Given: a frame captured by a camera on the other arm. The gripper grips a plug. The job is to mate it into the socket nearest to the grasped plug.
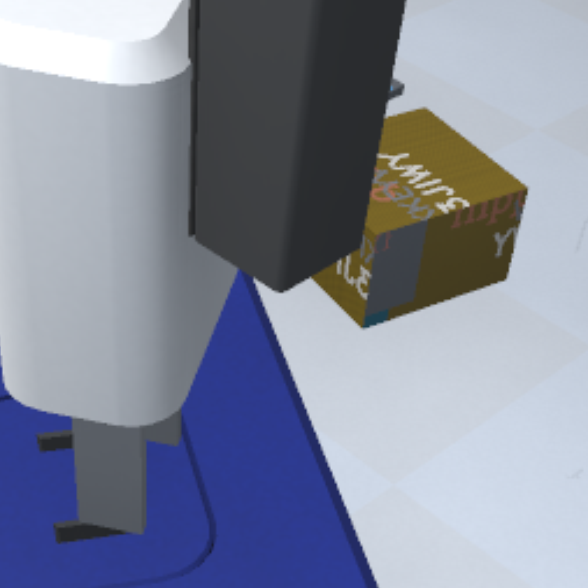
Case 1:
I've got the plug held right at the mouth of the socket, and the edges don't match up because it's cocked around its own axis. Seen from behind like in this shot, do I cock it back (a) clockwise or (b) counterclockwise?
b
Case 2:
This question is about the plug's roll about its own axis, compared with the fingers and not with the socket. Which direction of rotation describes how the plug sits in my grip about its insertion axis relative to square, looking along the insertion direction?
Counterclockwise
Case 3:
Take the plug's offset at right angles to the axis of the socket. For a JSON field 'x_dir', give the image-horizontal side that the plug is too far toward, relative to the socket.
right
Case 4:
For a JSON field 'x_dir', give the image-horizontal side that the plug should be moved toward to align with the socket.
left
